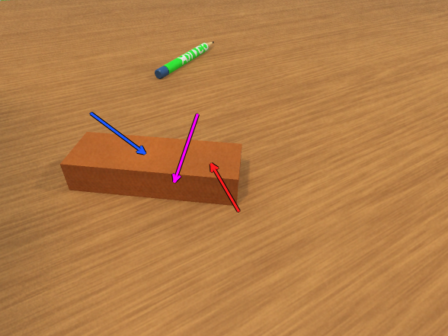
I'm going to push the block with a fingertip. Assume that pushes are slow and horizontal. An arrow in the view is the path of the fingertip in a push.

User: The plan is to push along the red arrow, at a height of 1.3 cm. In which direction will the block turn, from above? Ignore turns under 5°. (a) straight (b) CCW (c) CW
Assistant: b
